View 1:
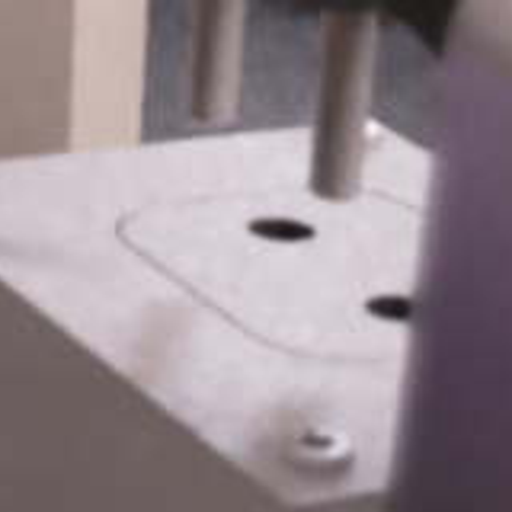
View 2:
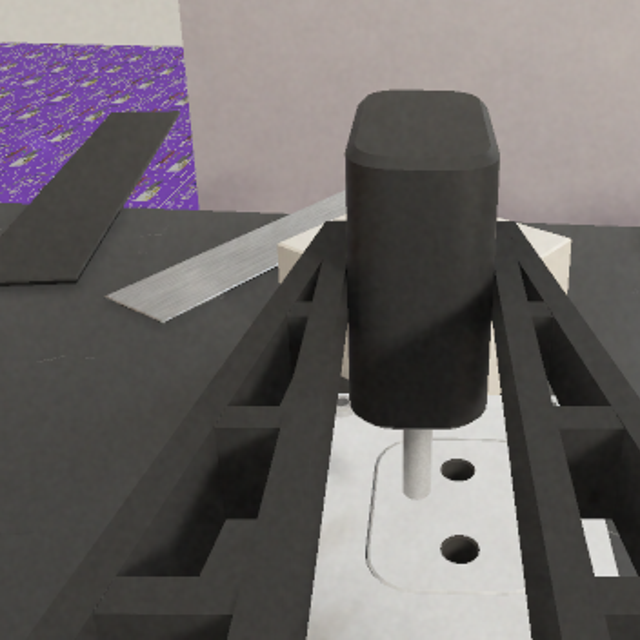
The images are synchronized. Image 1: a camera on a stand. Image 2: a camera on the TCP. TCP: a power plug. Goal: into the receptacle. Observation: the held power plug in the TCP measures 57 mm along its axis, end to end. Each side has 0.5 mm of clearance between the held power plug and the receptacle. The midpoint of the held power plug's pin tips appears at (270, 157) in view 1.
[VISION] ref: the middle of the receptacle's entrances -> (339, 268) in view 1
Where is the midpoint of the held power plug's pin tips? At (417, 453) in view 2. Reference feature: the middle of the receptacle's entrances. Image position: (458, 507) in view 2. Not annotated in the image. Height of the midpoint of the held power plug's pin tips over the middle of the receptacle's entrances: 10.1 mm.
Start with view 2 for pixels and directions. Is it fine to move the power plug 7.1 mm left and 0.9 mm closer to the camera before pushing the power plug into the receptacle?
Not yet. That move goes the wrong way. Shift the power plug 7.1 mm right and 0.9 mm closer to the camera. Then guide it straight in.
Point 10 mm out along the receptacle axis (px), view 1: (349, 154)
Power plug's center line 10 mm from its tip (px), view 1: (279, 36)
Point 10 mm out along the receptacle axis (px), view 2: (460, 458)
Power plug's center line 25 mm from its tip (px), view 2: (419, 319)
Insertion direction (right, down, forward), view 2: [-0.01, 0.93, 0.37]
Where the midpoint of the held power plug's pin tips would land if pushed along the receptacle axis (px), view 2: (416, 502)
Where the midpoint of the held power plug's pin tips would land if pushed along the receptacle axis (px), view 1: (261, 274)
